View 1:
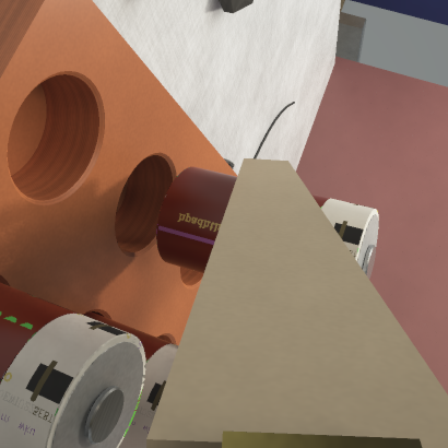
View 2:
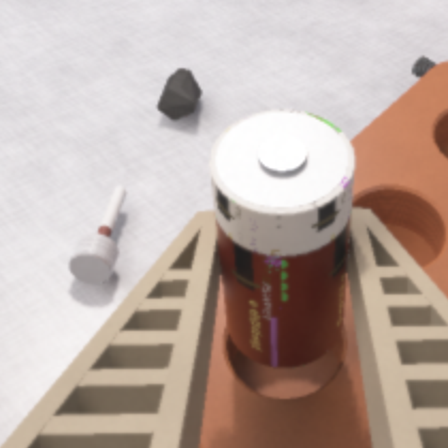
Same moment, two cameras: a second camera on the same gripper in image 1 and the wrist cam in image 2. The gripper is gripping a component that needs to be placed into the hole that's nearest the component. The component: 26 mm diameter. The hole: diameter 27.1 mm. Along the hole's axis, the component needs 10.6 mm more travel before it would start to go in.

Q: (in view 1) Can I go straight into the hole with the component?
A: Yes. It's lined up and straight, so push it straight in.
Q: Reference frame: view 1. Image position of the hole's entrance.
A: (148, 204)
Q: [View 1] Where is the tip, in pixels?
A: (181, 214)
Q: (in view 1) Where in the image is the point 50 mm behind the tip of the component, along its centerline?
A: (365, 262)
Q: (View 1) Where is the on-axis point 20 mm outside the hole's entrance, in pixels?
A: (212, 223)
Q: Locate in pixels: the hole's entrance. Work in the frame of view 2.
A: (285, 340)
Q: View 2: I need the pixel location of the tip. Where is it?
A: (285, 315)
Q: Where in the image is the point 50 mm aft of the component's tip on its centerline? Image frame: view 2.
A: (282, 156)
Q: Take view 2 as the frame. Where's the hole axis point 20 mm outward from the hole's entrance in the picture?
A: (285, 292)
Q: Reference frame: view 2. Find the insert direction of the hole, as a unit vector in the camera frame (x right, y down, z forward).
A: [-0.01, 0.72, 0.69]
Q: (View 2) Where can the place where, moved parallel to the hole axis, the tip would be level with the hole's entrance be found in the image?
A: (285, 339)
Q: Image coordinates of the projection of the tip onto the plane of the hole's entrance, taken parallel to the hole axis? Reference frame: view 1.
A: (148, 204)
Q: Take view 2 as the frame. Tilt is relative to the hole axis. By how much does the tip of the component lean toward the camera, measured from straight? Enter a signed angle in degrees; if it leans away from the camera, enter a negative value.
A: 2°
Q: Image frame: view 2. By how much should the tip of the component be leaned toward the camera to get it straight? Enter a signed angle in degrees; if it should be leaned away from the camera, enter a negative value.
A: -2°
